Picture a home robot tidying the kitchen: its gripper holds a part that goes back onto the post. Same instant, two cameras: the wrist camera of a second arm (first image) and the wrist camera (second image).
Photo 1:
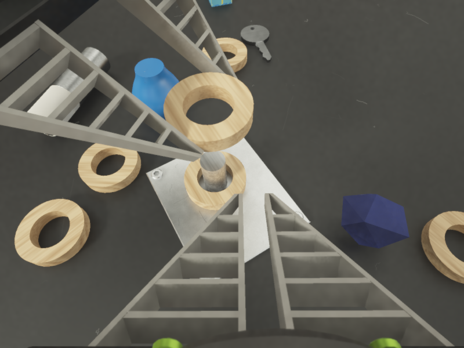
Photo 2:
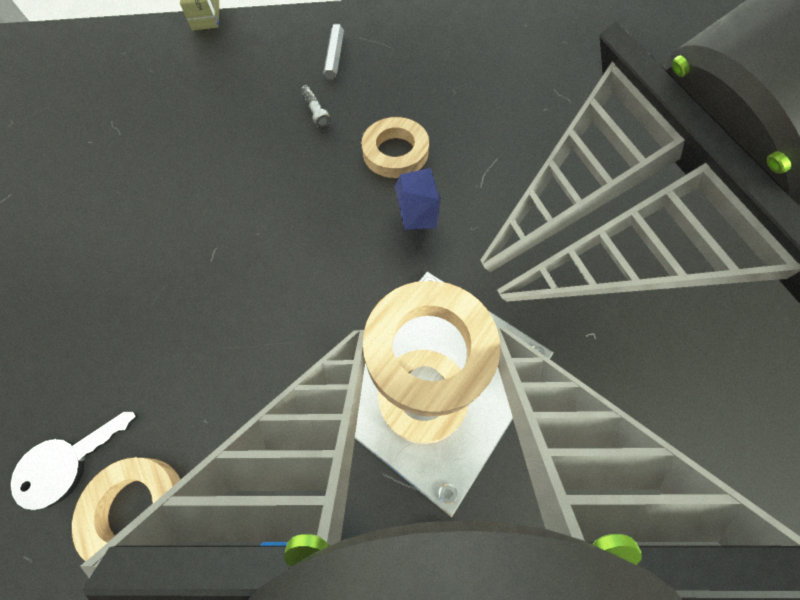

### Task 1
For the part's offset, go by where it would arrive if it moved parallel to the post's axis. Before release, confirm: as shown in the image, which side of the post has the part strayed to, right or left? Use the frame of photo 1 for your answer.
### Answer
Right
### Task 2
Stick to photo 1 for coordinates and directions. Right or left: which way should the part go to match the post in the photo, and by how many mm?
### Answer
Left, 2 mm
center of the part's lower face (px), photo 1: [210, 116]
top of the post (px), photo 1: [212, 160]
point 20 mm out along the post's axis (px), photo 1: [208, 136]
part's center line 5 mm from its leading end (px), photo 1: [209, 108]
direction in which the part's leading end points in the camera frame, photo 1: [0.02, 0.48, 0.88]
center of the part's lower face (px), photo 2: [429, 350]
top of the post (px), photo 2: [425, 384]
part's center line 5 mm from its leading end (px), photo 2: [430, 344]
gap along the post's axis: 34 mm
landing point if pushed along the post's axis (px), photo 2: [424, 378]
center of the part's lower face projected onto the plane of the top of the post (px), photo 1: [216, 161]
